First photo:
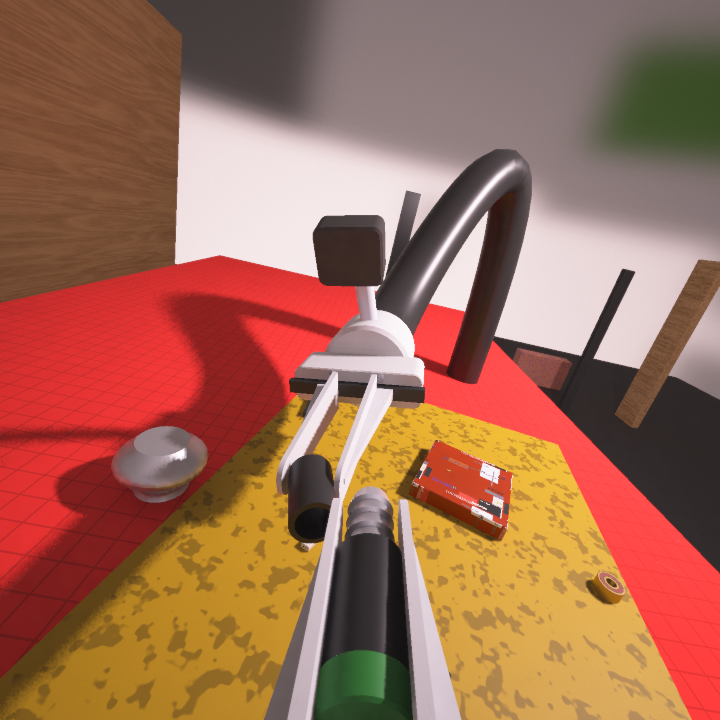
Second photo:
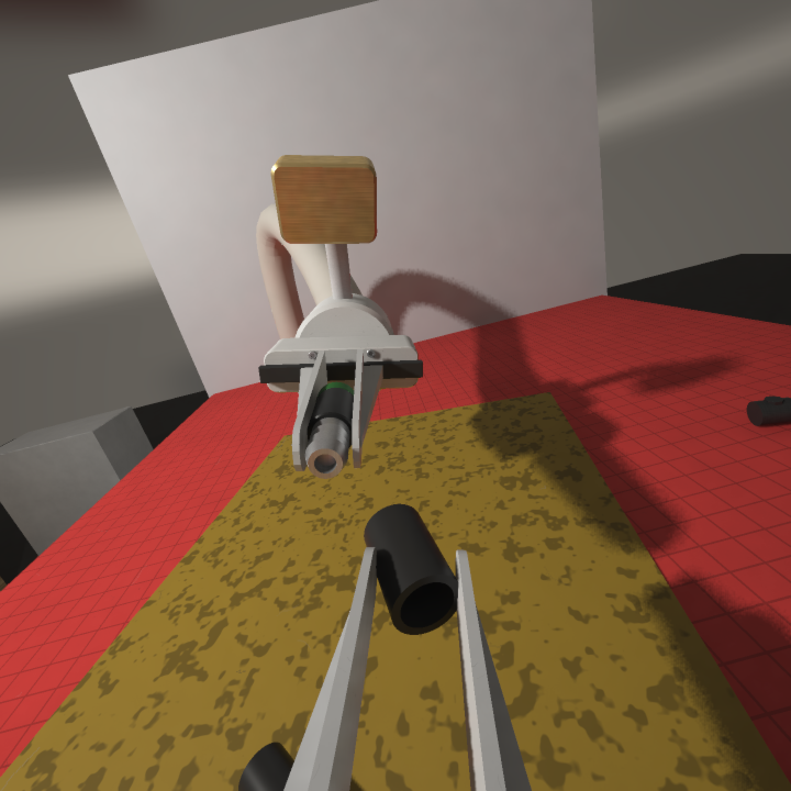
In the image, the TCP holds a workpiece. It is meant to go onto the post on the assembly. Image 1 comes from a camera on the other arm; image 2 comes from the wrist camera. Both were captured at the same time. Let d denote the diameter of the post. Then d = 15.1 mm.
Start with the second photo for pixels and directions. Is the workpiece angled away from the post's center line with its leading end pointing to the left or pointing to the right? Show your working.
Leading end at (392, 529)
30 mm back along its center line: (425, 600)
If it were straight, that would be at (400, 604)
The difference has a component of 25.8 px to the right
At about 3.69 px/mm, that's 25.8 / 3.69 = 7.0 mm
Its rear end leans asin(7.0 / 30) = 13° that way, so its leading end points to the left
So: Left

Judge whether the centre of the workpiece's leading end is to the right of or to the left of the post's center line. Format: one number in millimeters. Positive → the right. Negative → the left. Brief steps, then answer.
Leading end at (392, 529), post at (325, 463)
Gap along the axis ≈ 9.9 mm
Pushed straight on, it lands at (391, 510)
Its miss has a component of 67.3 px to the right
Scale that way ≈ 2.86 px/mm
Offset = 67.3 / 2.86 = 23.5 mm
So: 23.5

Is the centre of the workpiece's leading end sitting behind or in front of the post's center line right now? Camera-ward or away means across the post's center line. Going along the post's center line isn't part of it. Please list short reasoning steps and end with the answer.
The second photo: leading end at (392, 529), post at (325, 463)
The first photo: leading end at (314, 523), post at (370, 500)
Let g be the gap along the axis, d the offset away from the second photo's camera, and s the offset to the right in the second photo
s ≈ 23.5 mm
In the second photo it looks 17.9 mm out along the axis: 0.51 g + 0.85 d - 0.14 s = 17.9
In the first photo it looks -9.2 mm out along the axis: 0.67 g - 0.74 d - 0.07 s = -9.2
Solving: g = 9.8 mm, d = 19.1 mm
So: Behind
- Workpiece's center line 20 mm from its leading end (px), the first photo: (311, 489)
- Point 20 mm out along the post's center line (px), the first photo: (372, 463)
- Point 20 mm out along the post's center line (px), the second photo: (318, 499)
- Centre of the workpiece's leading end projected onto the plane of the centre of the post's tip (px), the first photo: (309, 545)

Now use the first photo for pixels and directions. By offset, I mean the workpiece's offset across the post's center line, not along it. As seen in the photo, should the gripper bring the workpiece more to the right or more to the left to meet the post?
It should bring it more to the right.

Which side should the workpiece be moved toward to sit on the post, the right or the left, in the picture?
right

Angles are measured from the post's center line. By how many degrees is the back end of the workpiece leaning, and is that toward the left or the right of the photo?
13°, toward the left.

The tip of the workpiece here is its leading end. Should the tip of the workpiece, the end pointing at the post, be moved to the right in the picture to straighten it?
No

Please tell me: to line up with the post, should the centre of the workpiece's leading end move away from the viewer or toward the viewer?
Toward

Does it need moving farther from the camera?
No.
